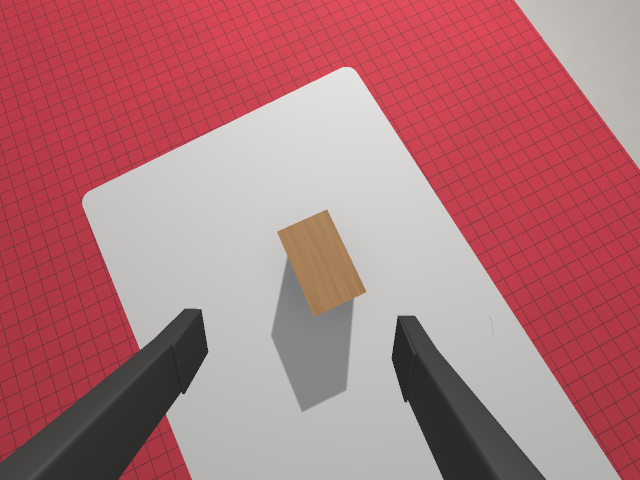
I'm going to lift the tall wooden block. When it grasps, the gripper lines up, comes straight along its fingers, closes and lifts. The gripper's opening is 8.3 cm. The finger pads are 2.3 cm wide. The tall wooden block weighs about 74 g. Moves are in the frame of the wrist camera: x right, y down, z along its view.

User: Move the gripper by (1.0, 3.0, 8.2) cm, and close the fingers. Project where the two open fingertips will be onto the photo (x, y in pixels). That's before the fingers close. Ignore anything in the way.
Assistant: (265, 333) and (376, 336)

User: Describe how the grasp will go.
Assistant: The fingers miss it, and close on air.

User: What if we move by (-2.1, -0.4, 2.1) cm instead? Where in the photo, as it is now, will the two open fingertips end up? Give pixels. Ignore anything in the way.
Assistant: (183, 310) and (342, 315)

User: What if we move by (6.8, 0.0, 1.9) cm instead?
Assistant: (353, 318) and (517, 323)

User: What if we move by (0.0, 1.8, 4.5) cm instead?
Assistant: (237, 335) and (373, 340)

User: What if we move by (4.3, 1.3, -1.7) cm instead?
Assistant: (300, 381) and (524, 390)
